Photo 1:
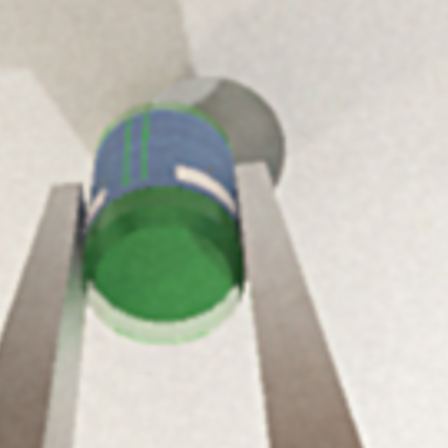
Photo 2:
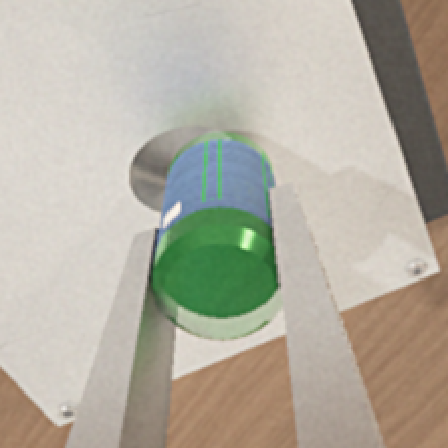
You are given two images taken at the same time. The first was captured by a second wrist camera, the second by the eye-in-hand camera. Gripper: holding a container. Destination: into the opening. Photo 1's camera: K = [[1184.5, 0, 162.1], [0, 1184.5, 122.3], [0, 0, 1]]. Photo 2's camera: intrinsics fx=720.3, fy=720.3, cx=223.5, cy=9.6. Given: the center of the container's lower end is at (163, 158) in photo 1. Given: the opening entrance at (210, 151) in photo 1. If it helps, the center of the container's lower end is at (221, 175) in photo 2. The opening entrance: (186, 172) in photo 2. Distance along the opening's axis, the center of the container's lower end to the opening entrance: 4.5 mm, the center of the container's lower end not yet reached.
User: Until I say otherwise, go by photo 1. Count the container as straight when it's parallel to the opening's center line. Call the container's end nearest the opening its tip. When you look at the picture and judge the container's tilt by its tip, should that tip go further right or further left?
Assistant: The tip should go further right.
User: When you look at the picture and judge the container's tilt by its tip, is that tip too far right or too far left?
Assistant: The tip is too far left.
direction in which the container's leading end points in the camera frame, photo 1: [0.00, -0.43, 0.90]
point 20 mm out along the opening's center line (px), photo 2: (200, 245)
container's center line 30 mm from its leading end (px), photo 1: (163, 261)
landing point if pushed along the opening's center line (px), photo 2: (217, 161)
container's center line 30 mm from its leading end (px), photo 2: (220, 268)
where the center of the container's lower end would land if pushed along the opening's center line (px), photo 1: (166, 152)
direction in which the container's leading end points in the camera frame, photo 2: [0.00, -0.29, 0.96]
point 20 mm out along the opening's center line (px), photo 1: (199, 180)
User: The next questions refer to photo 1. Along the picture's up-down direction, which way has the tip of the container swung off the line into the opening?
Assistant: Upward
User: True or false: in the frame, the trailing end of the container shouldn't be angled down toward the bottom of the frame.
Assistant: True
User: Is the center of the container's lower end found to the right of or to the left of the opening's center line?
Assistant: left
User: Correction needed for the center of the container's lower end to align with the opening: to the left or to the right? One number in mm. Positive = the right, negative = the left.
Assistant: +6.9
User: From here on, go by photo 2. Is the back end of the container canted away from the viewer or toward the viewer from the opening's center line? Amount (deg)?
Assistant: toward, 14°
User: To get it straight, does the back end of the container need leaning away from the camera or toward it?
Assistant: Away from the camera
